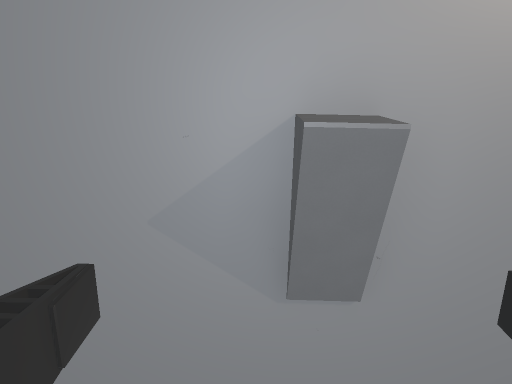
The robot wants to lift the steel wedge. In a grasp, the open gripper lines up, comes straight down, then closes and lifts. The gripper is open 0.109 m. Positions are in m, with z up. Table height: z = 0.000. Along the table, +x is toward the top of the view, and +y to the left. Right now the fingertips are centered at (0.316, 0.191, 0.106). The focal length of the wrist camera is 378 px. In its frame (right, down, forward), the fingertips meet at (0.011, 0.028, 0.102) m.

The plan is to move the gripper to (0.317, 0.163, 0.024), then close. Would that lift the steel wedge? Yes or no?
Yes

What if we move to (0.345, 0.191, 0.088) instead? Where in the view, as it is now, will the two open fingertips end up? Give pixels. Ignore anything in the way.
(111, 170) and (482, 175)
